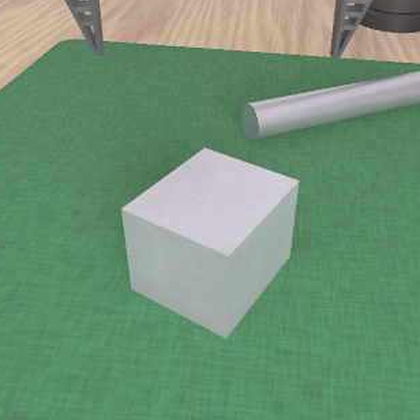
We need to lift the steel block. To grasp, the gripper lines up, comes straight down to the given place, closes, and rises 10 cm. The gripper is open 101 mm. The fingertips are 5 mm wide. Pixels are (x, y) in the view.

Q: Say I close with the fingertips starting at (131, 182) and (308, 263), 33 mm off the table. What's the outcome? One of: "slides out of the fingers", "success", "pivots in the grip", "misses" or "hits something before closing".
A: success
